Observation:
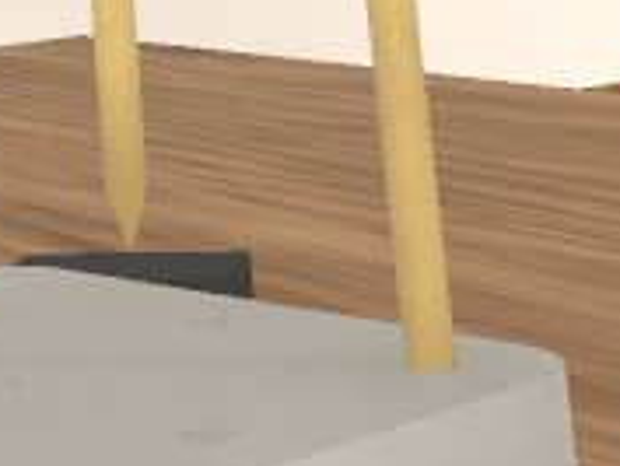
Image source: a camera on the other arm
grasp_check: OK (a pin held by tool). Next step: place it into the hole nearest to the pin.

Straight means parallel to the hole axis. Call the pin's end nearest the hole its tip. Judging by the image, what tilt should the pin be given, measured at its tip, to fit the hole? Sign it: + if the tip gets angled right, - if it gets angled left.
2.1°
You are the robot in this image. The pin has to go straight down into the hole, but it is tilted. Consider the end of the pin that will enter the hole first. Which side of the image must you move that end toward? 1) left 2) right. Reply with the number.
2
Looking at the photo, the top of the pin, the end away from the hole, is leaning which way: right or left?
right
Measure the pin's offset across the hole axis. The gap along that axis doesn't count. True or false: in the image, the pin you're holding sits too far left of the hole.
True
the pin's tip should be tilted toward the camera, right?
yes
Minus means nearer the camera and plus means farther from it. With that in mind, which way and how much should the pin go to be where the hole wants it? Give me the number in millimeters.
-6 mm
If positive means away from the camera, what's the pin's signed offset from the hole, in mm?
+6 mm
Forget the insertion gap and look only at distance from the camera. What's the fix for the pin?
Move it toward the camera.
